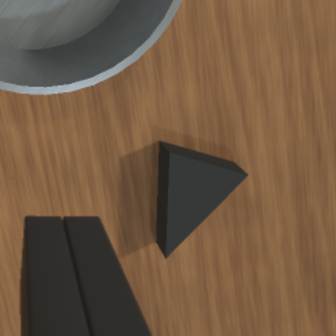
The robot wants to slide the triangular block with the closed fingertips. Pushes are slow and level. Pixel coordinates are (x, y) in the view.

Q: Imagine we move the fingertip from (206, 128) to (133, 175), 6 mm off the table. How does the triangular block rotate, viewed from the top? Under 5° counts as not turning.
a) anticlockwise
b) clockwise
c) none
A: a

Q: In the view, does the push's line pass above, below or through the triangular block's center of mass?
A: Above it

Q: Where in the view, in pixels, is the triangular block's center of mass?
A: (188, 189)

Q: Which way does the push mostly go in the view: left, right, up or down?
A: left
